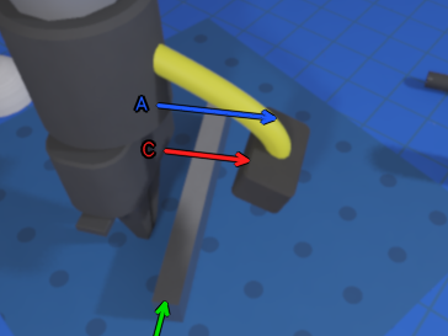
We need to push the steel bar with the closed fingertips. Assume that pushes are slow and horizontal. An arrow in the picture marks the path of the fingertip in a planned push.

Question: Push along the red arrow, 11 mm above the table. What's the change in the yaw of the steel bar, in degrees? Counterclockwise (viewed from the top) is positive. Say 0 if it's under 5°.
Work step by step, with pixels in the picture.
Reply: The push goes from (165, 150) to (246, 160).
In the picture, it goes mostly right.
The center of mass is at (197, 196).
The push's line passes above the center of mass.
Pushing right, above the center of mass, turns it clockwise.
Answer: -27
